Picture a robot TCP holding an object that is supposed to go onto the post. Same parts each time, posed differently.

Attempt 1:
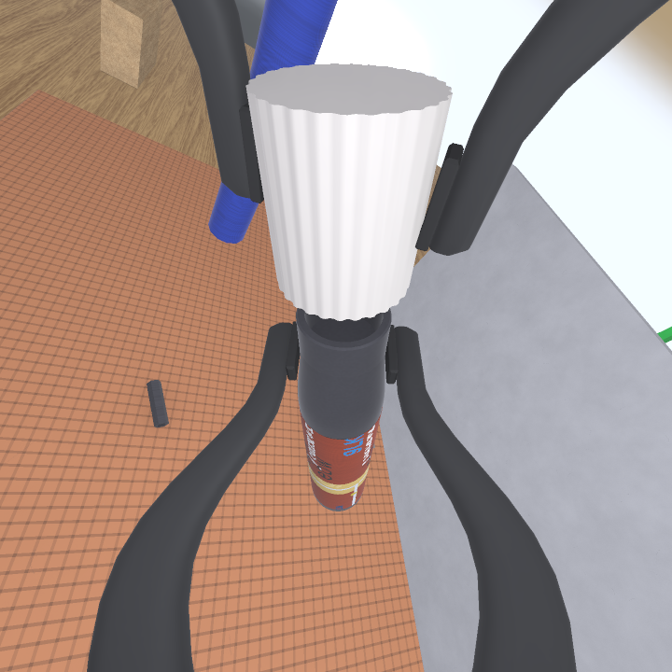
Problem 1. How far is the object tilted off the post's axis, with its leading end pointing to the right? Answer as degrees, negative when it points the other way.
0
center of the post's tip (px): (343, 311)
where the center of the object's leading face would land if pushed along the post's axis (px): (342, 311)

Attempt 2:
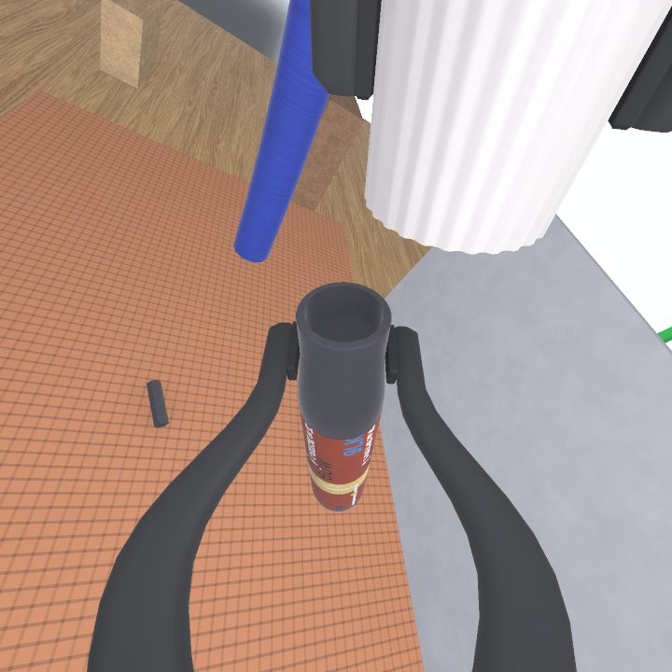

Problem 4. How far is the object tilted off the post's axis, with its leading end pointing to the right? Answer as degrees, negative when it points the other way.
-1
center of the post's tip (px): (343, 311)
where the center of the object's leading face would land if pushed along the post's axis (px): (416, 331)

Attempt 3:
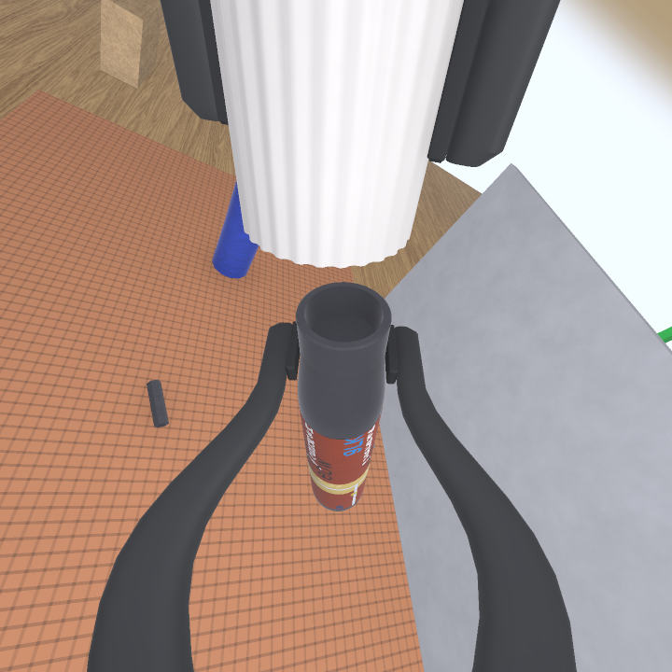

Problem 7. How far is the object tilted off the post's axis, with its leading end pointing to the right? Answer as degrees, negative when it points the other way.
-3
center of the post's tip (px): (343, 311)
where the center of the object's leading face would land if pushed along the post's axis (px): (329, 325)

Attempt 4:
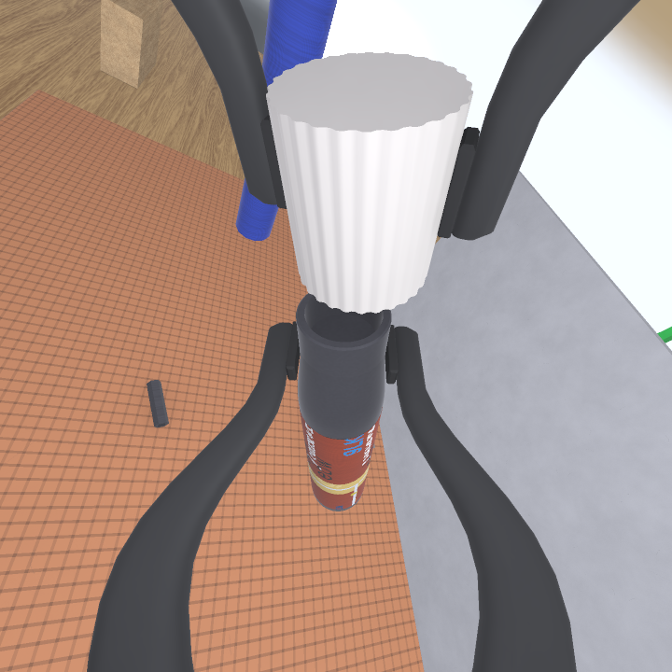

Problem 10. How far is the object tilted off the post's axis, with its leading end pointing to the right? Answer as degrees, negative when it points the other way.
2
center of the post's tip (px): (343, 311)
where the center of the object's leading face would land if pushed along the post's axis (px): (359, 303)

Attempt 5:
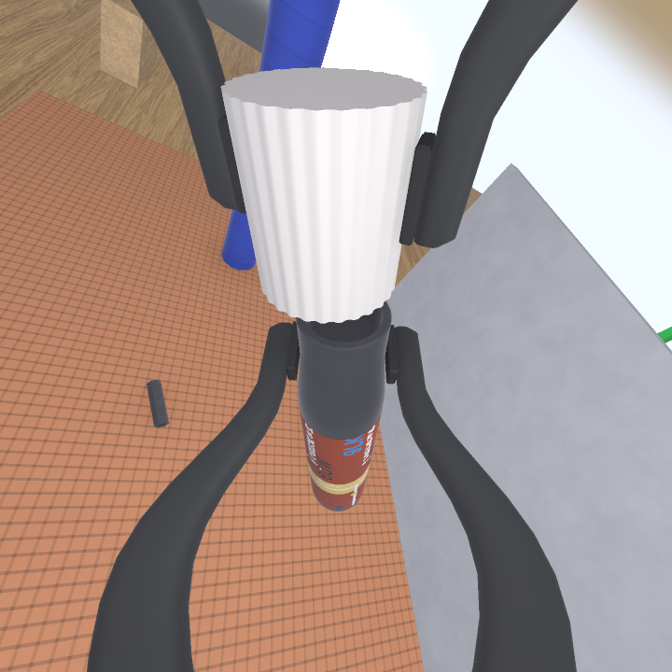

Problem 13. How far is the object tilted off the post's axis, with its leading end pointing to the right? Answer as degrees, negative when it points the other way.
0
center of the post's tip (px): (343, 311)
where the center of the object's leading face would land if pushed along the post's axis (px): (328, 314)

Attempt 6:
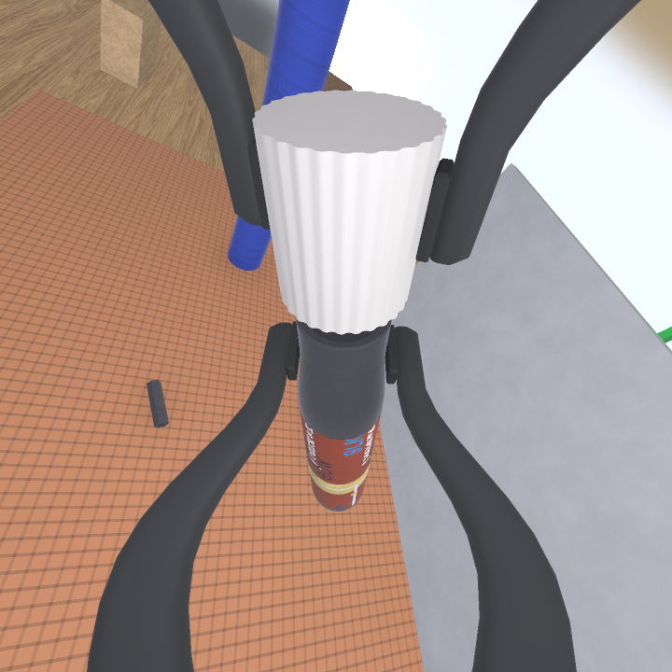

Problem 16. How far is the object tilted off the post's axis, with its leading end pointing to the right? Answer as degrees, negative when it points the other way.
0
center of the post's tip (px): (343, 311)
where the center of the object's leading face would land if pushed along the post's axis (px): (343, 311)

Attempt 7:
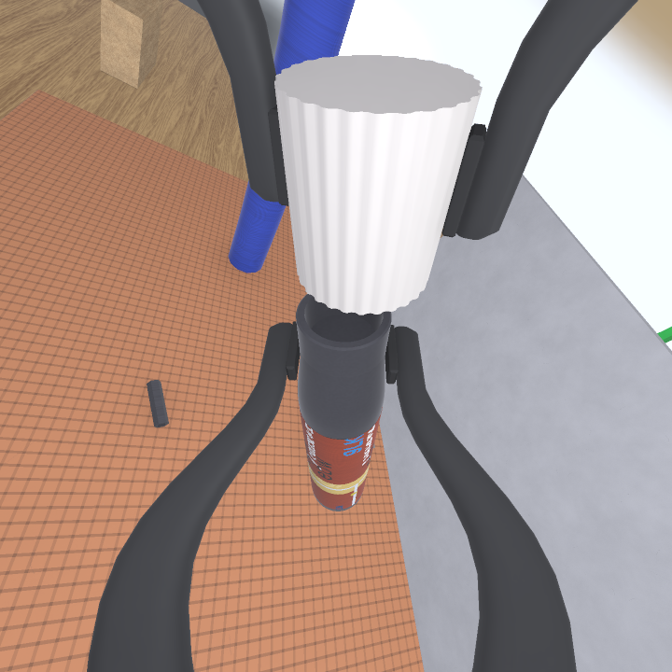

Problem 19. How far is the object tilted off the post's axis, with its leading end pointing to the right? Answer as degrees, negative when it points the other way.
0
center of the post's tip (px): (343, 311)
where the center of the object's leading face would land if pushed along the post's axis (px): (359, 307)

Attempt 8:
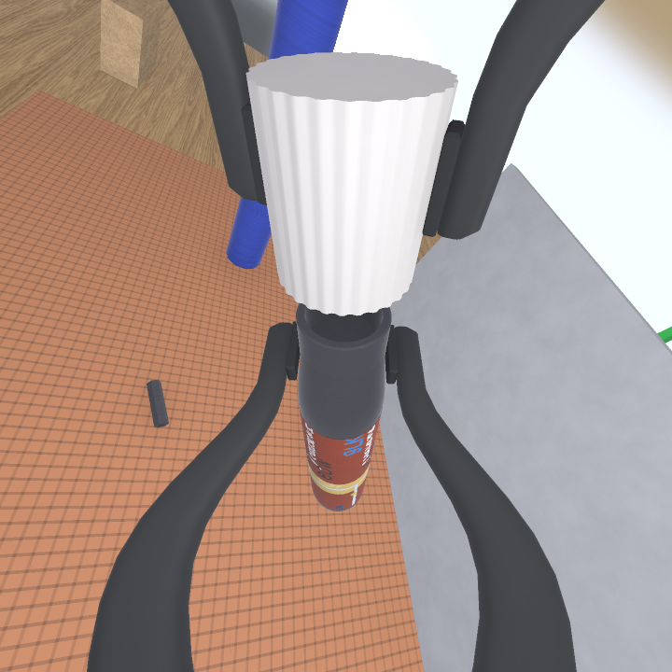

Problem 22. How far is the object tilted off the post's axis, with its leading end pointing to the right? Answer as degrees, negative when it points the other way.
0
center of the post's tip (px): (343, 311)
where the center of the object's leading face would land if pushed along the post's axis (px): (343, 311)
